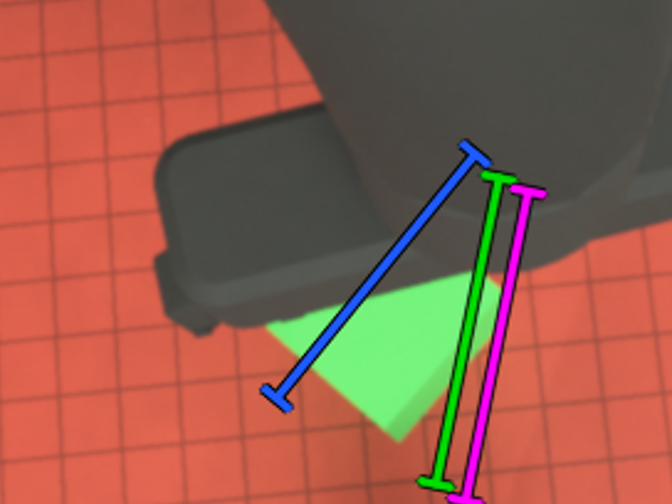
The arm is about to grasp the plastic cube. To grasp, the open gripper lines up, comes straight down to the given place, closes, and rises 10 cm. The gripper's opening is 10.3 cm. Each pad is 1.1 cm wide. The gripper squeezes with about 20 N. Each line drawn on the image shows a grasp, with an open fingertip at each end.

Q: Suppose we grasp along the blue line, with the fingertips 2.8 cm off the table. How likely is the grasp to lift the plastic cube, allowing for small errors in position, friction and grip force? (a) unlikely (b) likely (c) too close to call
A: b
